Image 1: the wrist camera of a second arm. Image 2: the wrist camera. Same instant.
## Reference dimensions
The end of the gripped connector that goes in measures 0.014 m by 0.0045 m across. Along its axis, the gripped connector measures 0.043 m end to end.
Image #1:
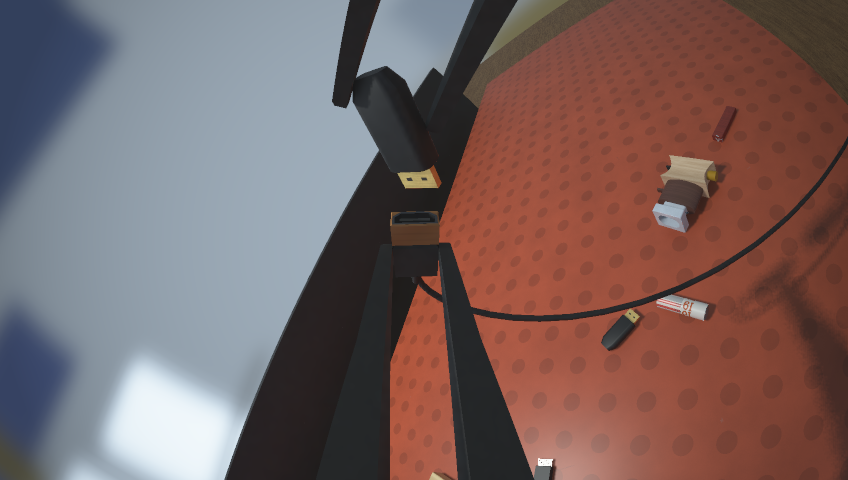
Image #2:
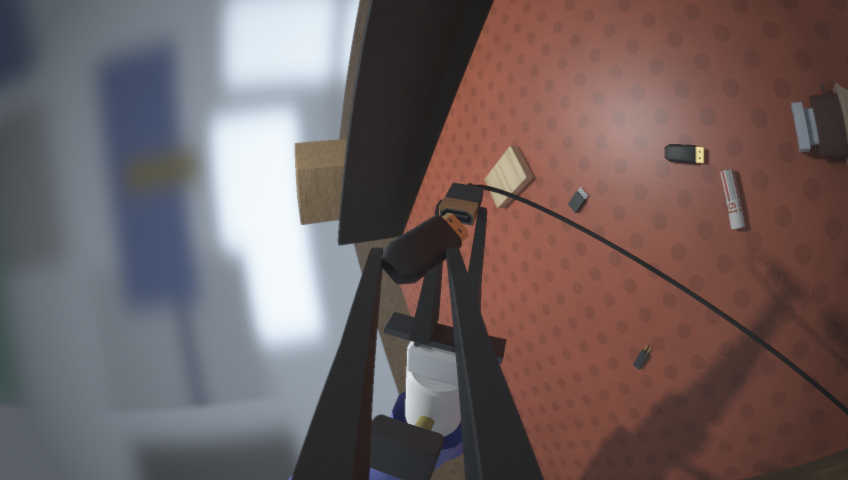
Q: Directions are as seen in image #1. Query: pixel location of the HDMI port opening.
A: [414, 217]
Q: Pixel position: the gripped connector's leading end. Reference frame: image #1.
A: [424, 184]
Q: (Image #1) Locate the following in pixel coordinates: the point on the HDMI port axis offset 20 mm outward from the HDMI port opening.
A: [413, 171]
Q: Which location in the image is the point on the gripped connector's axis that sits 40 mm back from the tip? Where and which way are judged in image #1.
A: [373, 81]
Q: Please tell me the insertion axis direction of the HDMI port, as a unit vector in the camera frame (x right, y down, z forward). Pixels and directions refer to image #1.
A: [0.00, 0.72, 0.69]
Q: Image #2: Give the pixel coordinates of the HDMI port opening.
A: [456, 216]
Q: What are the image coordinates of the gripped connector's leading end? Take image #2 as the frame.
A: [458, 224]
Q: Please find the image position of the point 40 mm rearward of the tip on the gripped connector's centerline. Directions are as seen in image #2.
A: [396, 267]
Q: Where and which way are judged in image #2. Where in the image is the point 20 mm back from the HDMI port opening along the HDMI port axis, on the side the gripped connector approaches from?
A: [445, 238]
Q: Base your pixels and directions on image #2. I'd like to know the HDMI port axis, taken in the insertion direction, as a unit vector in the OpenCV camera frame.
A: [0.31, -0.55, 0.78]
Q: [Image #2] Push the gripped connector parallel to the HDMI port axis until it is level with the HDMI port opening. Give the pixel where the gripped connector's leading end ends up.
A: [464, 211]
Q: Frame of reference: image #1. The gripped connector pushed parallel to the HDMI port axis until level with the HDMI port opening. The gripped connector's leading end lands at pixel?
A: [424, 211]
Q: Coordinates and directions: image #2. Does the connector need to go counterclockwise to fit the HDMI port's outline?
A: Yes
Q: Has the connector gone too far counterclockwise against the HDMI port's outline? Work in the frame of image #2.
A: No
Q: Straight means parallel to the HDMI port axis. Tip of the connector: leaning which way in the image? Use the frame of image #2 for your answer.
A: Right
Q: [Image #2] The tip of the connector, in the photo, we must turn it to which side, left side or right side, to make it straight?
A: left
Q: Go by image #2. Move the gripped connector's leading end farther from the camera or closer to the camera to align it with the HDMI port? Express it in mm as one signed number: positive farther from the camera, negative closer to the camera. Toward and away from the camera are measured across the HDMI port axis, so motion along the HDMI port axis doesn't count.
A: +4
